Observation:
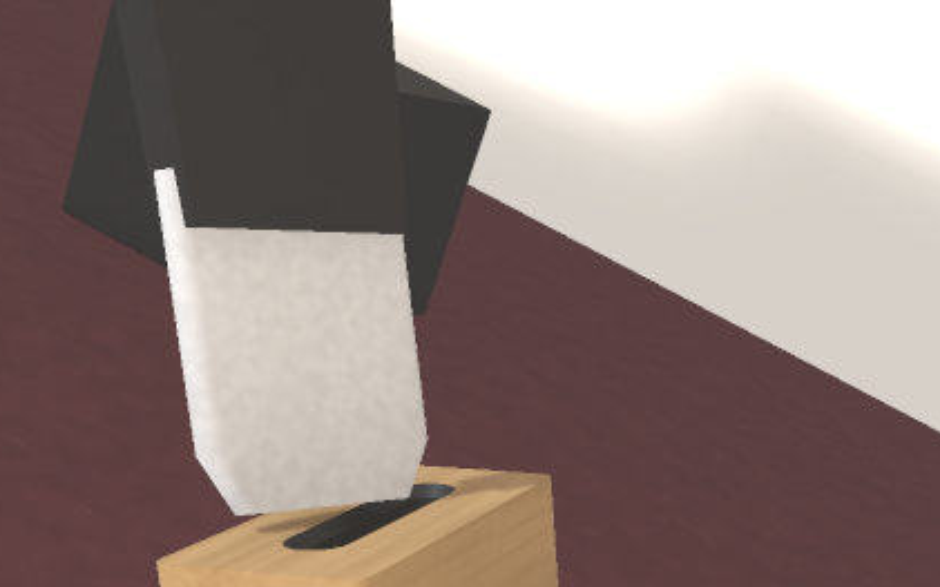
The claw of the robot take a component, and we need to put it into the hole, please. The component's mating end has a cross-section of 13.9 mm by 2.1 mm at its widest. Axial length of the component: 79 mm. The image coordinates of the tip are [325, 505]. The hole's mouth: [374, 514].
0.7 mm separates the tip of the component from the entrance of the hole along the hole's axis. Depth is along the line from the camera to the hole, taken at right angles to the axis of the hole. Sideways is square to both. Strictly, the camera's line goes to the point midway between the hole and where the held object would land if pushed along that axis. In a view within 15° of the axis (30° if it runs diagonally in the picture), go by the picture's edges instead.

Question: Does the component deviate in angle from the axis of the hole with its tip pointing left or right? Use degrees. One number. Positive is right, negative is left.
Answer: 1
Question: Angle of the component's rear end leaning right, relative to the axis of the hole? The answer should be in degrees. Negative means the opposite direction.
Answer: -1
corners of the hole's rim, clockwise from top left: [289, 544], [413, 485], [448, 488], [328, 547]
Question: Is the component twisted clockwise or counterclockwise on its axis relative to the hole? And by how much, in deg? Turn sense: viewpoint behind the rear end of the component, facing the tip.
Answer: clockwise, 29°
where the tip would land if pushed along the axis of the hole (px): [326, 517]
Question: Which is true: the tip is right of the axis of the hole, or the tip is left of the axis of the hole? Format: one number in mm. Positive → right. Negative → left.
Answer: -2.6
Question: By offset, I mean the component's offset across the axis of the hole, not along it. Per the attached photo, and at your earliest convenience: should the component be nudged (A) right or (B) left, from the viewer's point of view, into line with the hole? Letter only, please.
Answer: A
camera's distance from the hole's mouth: 9.9 cm
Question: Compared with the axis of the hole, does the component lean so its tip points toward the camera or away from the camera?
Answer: toward
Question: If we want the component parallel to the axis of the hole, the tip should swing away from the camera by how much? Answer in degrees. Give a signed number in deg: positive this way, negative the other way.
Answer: 11
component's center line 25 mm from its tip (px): [264, 54]
